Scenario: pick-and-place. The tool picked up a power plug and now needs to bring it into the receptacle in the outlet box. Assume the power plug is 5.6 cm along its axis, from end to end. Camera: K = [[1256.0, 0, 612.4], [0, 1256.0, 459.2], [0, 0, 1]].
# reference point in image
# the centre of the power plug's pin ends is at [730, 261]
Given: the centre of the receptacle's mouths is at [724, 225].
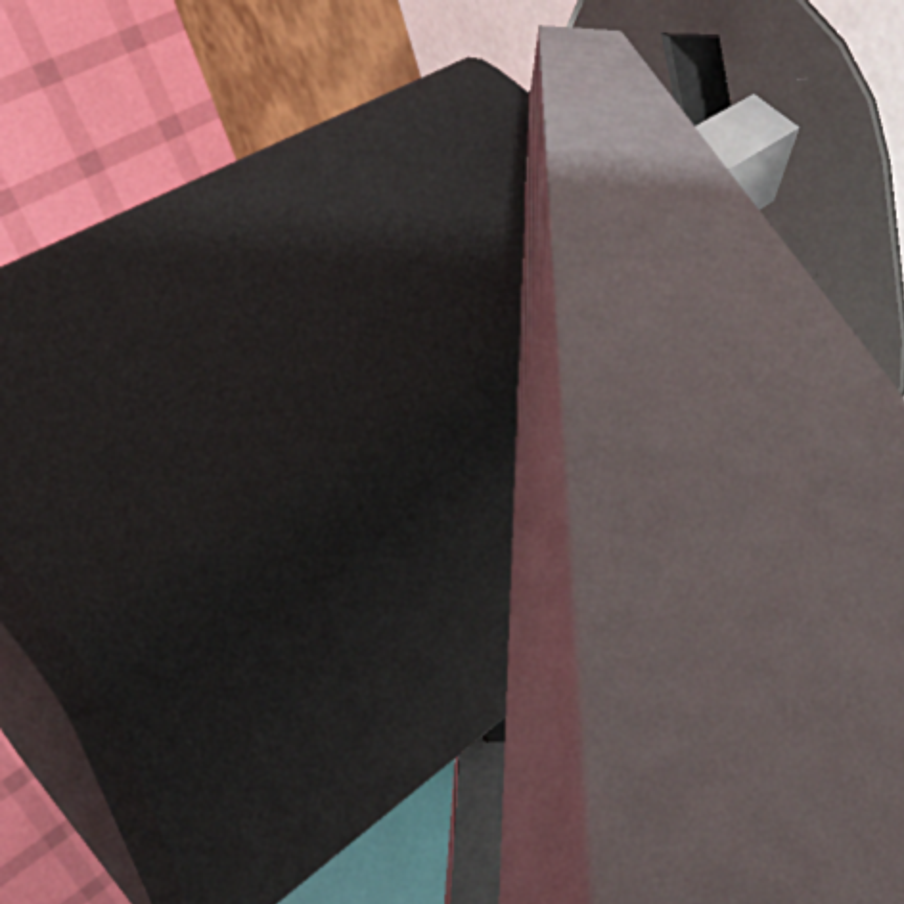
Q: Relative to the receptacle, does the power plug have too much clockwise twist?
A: Yes.
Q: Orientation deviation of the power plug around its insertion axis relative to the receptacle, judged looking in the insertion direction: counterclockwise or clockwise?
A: clockwise
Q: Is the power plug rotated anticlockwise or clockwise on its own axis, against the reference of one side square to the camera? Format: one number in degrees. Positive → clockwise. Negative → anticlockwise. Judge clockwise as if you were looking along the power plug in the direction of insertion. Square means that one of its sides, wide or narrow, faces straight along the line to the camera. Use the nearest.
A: -28
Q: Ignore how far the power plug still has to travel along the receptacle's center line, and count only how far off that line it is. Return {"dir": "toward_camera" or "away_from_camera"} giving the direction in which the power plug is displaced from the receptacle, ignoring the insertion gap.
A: {"dir": "toward_camera"}
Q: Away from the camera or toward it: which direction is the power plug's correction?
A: Away from the camera.
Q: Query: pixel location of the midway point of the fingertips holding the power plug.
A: [525, 351]
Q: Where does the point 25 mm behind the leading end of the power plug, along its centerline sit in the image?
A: [476, 427]
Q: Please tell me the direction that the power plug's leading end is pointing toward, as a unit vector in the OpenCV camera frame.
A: [0.70, -0.50, 0.51]
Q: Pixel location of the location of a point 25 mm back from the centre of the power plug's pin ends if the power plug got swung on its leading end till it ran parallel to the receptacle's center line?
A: [476, 427]
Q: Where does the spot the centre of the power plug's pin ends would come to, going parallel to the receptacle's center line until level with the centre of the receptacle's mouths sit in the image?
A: [772, 235]
